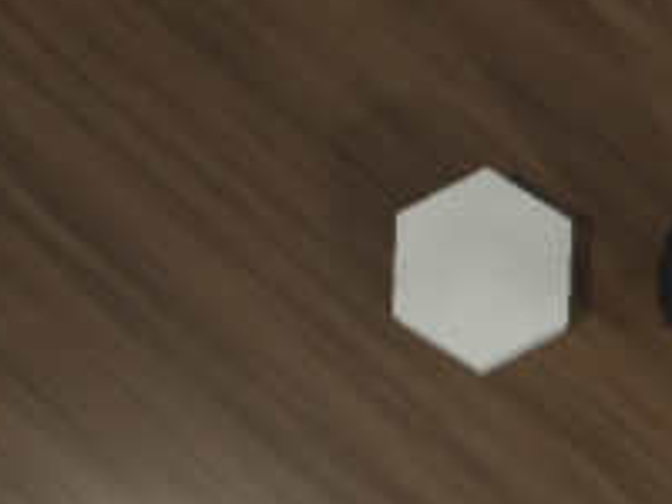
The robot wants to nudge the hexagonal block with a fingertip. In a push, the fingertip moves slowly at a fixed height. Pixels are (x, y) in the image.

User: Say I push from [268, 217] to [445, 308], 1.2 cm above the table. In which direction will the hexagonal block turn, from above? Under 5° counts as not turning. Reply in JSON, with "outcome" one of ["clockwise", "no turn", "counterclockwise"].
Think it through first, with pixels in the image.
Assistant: In the image, it goes mostly right.
The center of mass is at [483, 274].
The push's line passes below the center of mass.
Pushing right, below the center of mass, turns it counterclockwise.
Answer: {"outcome": "counterclockwise"}
